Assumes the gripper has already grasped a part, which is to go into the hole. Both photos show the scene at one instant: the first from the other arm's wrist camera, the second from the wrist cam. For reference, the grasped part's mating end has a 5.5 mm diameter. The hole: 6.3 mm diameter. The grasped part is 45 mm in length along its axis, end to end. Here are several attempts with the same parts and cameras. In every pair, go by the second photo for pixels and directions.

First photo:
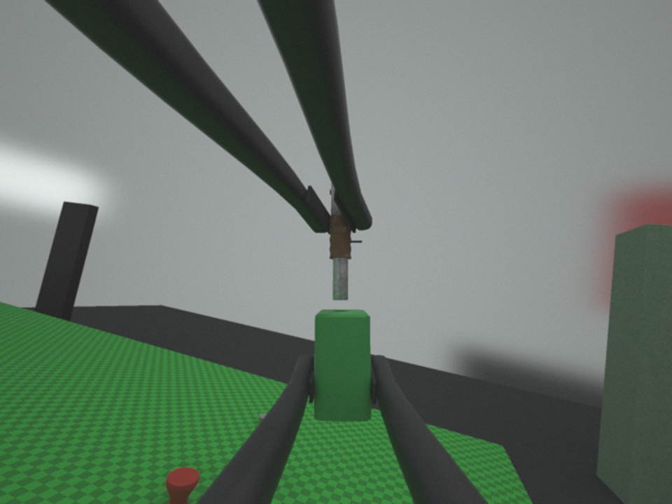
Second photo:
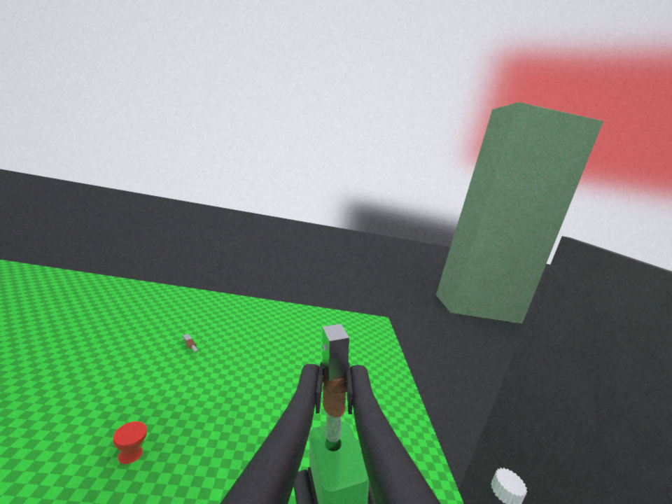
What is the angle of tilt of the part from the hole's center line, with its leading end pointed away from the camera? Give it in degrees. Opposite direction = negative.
0
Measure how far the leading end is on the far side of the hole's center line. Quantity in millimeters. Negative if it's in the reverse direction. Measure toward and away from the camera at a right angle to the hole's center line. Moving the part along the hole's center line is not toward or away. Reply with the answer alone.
0.0
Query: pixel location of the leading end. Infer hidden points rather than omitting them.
(333, 435)
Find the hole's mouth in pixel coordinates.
(333, 443)
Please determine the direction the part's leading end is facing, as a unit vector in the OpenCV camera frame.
[-0.02, 0.95, 0.32]

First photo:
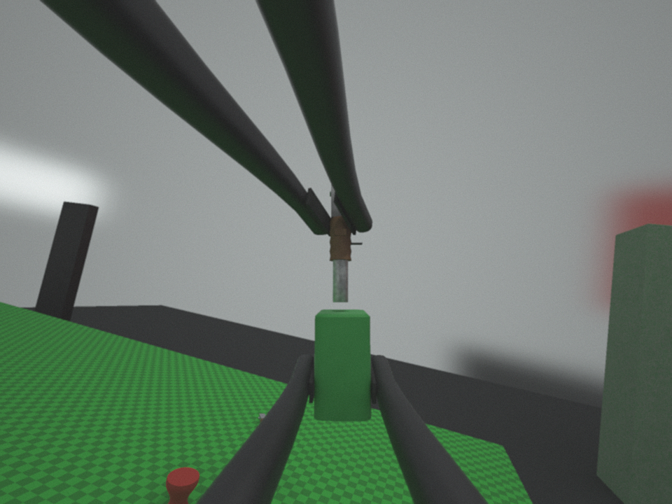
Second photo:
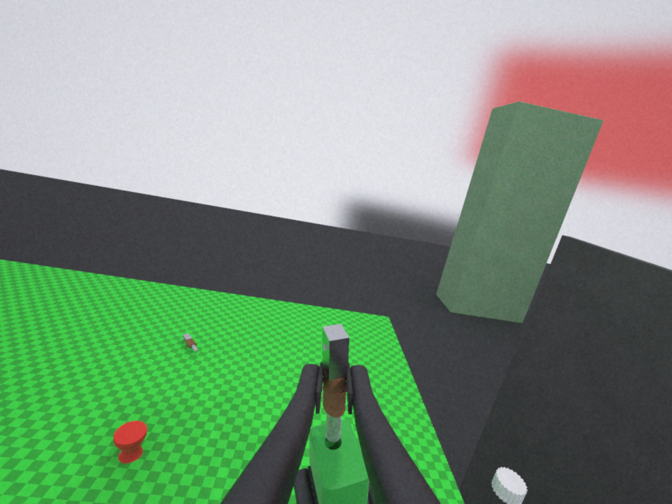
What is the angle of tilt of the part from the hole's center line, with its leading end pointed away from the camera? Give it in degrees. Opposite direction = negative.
0
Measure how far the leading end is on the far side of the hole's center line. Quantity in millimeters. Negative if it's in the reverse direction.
0.0
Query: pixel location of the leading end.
(333, 435)
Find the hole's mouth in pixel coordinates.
(333, 441)
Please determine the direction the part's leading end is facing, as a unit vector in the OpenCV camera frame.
[-0.02, 0.95, 0.32]

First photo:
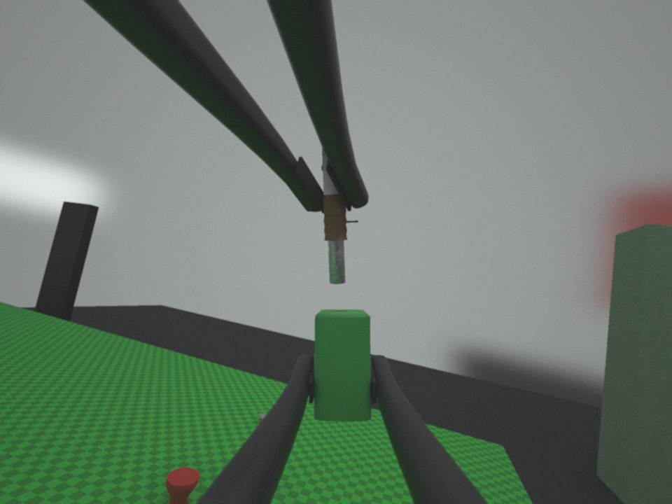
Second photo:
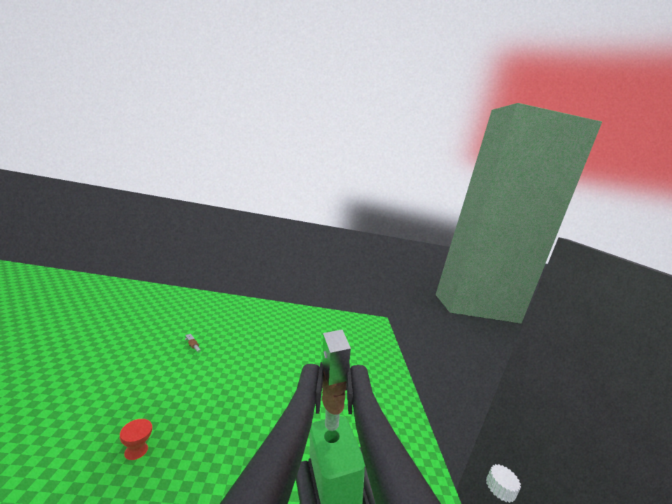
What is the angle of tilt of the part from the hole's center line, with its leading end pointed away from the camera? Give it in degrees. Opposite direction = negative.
11
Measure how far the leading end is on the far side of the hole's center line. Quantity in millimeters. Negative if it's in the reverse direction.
-3.1
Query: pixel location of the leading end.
(331, 424)
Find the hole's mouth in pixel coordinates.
(331, 435)
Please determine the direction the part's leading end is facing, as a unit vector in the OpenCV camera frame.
[-0.04, 0.87, 0.50]

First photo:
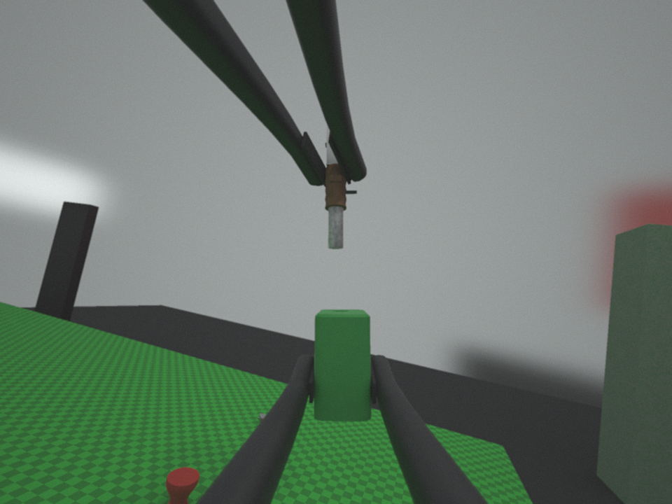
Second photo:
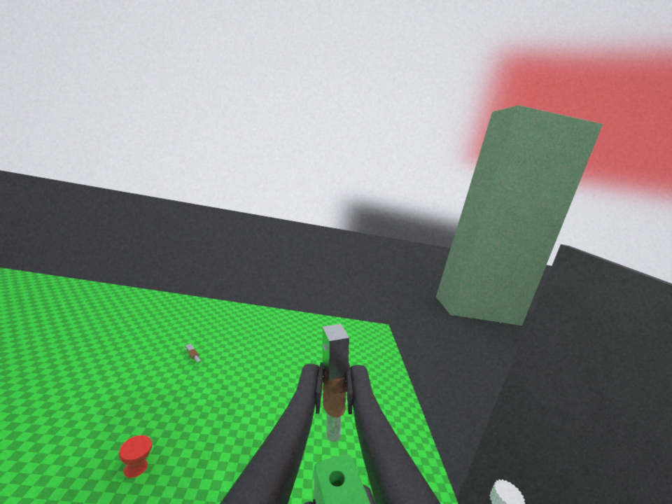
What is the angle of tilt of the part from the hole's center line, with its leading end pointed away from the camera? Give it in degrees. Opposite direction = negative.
0
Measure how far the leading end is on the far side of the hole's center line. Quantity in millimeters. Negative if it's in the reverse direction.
-0.1
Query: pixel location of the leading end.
(333, 435)
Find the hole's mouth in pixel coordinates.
(336, 478)
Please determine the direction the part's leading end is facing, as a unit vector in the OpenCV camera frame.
[-0.02, 0.95, 0.32]

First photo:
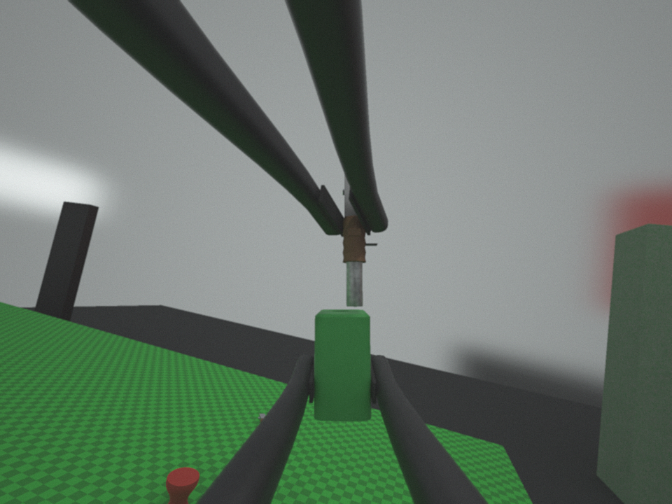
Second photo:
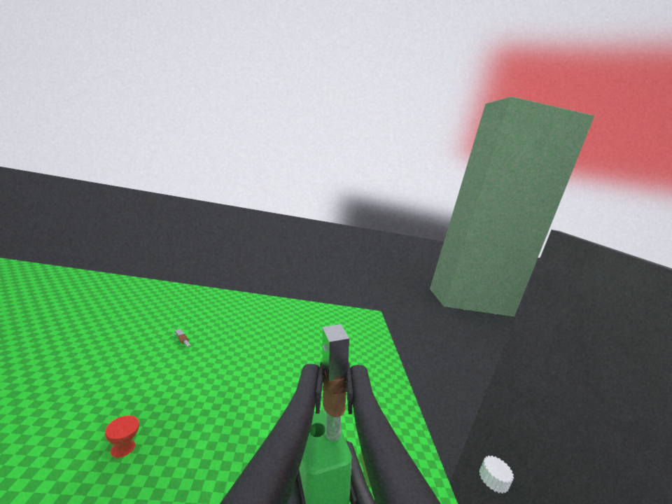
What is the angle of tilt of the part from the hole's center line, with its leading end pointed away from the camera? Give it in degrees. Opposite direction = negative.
0
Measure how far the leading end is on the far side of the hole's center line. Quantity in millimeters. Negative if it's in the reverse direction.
-3.9
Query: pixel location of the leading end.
(333, 434)
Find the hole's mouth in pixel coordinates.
(317, 429)
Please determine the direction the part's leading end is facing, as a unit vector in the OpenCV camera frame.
[-0.02, 0.94, 0.34]

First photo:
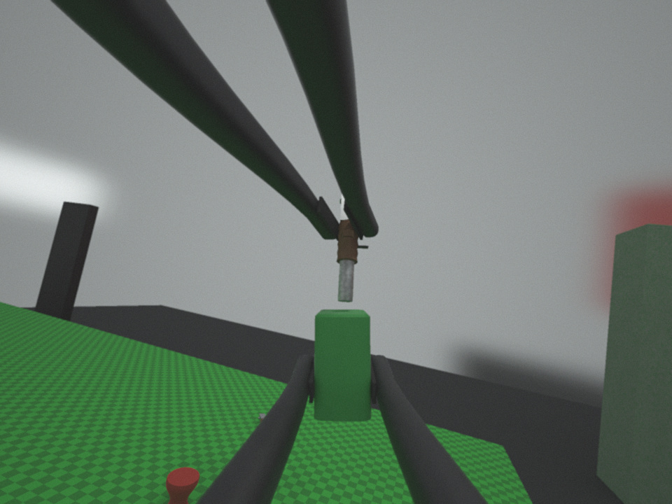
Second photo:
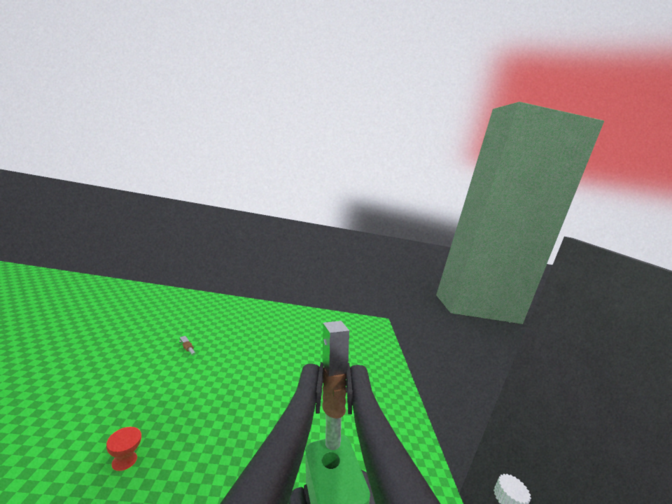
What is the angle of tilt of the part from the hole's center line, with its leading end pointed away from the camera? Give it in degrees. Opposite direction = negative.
-9
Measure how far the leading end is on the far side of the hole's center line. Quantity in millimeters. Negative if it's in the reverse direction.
3.5
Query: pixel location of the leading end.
(333, 444)
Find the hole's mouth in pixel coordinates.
(330, 460)
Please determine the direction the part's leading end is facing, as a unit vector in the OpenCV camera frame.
[-0.02, 0.99, 0.17]
